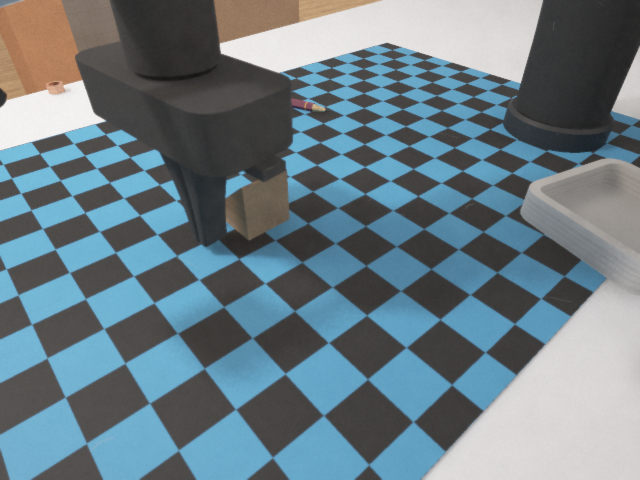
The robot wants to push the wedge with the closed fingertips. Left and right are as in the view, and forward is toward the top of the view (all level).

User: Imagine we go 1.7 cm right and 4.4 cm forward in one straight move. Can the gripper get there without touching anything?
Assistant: No
